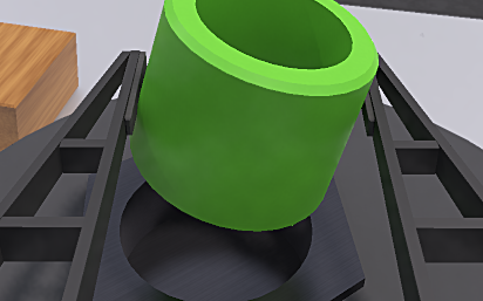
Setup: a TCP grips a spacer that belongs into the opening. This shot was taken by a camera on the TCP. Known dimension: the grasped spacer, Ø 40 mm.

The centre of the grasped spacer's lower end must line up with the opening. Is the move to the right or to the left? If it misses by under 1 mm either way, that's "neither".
Left
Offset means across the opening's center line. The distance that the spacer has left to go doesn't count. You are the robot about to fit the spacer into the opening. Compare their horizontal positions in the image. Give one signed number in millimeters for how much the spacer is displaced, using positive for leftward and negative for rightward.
-2.1 mm
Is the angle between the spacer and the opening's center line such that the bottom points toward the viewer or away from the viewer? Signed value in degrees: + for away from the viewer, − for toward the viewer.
0
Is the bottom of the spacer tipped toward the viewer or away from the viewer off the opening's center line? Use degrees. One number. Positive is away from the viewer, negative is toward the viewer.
0
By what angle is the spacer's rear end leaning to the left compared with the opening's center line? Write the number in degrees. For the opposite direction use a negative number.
-13
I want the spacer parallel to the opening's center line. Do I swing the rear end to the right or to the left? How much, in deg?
Left, 13°
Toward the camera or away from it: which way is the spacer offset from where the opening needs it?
Toward
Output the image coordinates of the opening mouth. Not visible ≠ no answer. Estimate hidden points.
(216, 222)
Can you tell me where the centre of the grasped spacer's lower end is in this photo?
(230, 150)
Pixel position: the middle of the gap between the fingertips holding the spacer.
(250, 59)
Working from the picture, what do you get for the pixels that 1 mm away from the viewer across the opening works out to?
3.5
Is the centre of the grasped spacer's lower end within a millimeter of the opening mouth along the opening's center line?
No
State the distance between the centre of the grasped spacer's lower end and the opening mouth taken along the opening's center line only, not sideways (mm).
23.0 mm
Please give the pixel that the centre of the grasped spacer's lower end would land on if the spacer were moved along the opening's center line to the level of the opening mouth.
(226, 238)
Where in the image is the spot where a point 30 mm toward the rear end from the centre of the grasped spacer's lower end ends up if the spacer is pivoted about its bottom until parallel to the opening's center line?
(237, 16)
